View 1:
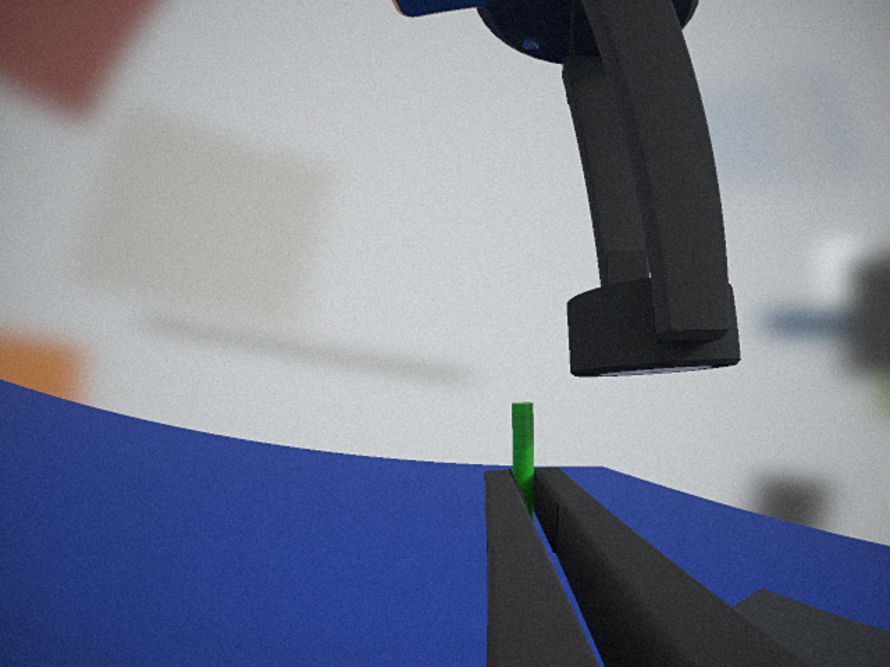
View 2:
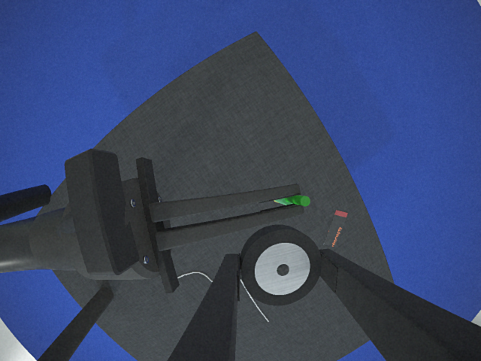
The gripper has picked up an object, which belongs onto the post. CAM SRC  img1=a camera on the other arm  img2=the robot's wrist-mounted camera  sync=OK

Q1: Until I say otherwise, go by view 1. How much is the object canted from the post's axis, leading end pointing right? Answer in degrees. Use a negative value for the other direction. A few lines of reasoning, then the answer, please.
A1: Leading end at (655, 371)
10 mm back along its center line: (651, 321)
If it were straight, that would be at (652, 320)
The difference has a component of 0.5 px left
At about 4.78 px/mm, that's 0.5 / 4.78 = 0.1 mm
Its rear end leans asin(0.1 / 10) = 1° that way, so its leading end points right
Final answer: 1

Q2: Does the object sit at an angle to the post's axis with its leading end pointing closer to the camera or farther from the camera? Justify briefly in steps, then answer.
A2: If it were straight, the object would be seen about 89° from end-on
It's seen about 92° from end-on
Its rear end leans 92 - 89 = 3° farther from the camera, so its leading end points closer to the camera
Final answer: closer

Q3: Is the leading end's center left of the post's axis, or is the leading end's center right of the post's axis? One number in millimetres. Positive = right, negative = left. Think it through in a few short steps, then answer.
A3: Leading end at (655, 371), post at (522, 402)
Gap along the axis ≈ 6.1 mm
Pushed straight on, it lands at (656, 402)
Its miss has a component of 134.6 px right
Scale that way ≈ 4.64 px/mm
Offset = 134.6 / 4.64 = 29.0 mm
Final answer: 29.0

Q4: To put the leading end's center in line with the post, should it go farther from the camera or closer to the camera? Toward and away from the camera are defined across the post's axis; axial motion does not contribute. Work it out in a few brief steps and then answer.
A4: View 1: leading end at (655, 371), post at (522, 402)
View 2: leading end at (276, 259), post at (305, 201)
Let g be the gap along the axis, d the offset away from view 1's camera, and s the offset to the right in view 1
s ≈ 29.0 mm
In view 1 it looks 4.8 mm out along the axis: 1.0 g + 0.08 d - 0.01 s = 4.8
In view 2 it looks -7.9 mm out along the axis: 0.28 g + 0.96 d + 0.06 s = -7.9
Solving: g = 6.0 mm, d = -11.8 mm
Final answer: farther

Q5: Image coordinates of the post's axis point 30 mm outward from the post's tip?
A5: (517, 275)

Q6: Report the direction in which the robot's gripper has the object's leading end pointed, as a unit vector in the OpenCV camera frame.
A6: [0.02, 0.99, -0.14]

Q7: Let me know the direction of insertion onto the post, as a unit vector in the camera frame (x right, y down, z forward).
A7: [0.03, 1.00, -0.08]

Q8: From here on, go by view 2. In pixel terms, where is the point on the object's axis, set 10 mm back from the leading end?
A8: (280, 266)

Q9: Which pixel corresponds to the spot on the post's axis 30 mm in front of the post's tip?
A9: (327, 205)

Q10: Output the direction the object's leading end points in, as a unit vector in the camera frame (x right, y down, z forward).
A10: [-0.05, 0.03, 1.00]

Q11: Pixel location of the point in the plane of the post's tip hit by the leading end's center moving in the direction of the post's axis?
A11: (274, 256)
